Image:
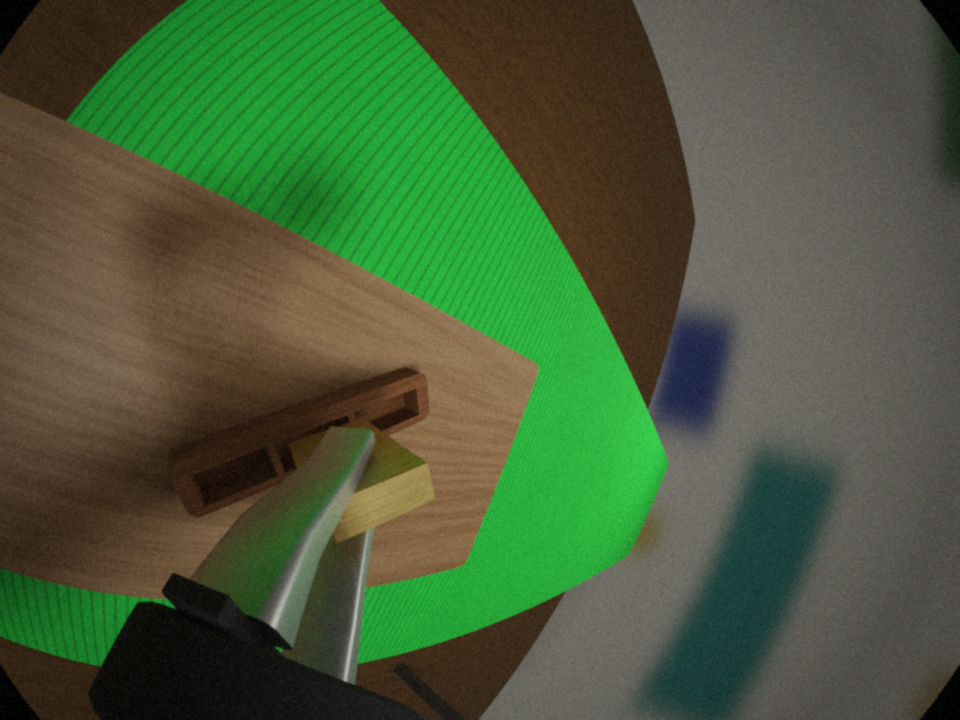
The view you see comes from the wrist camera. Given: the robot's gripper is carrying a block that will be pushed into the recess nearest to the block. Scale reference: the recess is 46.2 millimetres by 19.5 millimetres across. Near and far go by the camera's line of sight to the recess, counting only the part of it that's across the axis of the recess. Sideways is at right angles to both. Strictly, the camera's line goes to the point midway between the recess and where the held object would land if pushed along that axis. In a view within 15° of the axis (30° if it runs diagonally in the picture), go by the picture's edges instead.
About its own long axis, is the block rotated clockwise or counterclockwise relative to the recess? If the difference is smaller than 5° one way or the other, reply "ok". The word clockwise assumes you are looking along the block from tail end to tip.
ok

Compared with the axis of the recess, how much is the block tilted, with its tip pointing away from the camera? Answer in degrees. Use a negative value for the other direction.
11

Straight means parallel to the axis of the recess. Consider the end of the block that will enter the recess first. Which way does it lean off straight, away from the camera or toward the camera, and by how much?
Away from the camera, 11°

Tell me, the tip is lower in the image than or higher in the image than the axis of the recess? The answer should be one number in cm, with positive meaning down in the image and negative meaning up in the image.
-0.52

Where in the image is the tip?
(330, 445)

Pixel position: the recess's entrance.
(316, 443)

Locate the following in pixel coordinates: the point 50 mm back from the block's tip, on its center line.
(362, 482)

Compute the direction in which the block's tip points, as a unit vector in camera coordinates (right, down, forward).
[-0.63, -0.11, 0.77]

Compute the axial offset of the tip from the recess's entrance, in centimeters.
1.09 cm

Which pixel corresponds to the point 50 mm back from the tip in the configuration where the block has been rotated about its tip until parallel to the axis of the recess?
(379, 490)
